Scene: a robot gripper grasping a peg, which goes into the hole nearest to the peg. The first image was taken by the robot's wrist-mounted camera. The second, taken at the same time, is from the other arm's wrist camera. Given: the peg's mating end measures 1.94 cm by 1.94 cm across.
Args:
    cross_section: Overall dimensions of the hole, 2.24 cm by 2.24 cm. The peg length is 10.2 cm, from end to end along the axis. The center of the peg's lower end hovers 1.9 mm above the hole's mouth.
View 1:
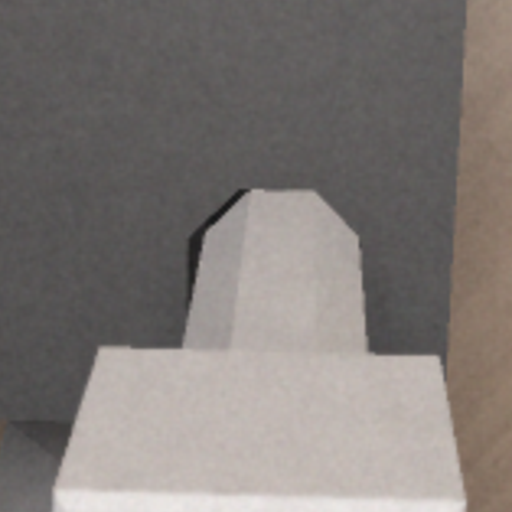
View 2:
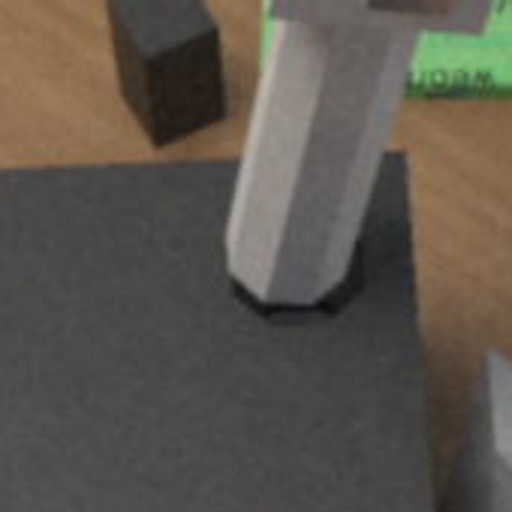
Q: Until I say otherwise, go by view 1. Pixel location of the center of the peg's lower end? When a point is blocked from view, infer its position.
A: [281, 264]

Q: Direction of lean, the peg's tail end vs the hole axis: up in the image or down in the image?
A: down

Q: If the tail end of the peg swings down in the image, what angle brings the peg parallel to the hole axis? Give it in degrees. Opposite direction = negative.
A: -11

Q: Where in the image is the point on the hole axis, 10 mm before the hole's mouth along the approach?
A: [269, 288]

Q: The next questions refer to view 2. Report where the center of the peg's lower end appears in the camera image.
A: [284, 257]

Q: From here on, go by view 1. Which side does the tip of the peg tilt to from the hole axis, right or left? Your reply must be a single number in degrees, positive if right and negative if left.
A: -1

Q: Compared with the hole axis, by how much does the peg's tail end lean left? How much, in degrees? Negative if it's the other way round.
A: -1

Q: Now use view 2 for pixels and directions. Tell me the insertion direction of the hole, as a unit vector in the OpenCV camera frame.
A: [0.02, 0.35, 0.94]

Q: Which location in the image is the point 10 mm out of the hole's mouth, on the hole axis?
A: [296, 233]

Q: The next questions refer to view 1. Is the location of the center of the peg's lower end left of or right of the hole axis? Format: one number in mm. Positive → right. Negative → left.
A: 1.1

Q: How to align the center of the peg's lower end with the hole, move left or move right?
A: left

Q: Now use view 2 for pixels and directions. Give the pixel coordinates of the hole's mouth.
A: [297, 268]

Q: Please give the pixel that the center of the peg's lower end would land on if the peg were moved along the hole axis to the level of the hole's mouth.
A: [284, 263]

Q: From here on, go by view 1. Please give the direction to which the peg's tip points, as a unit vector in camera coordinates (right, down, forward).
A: [0.01, -0.47, 0.88]

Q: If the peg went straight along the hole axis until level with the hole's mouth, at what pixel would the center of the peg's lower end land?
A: [281, 262]

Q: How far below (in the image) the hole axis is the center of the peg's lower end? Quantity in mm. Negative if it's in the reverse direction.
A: -2.0

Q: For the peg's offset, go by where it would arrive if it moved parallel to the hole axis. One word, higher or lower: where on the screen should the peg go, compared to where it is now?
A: lower

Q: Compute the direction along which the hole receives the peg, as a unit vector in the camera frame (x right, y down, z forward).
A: [0.04, -0.30, 0.95]

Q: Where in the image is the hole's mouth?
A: [273, 277]

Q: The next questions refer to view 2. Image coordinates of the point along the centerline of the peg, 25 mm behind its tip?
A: [309, 162]

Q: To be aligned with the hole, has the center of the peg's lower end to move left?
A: no

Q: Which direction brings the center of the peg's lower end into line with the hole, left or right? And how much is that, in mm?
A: 2.0 mm right
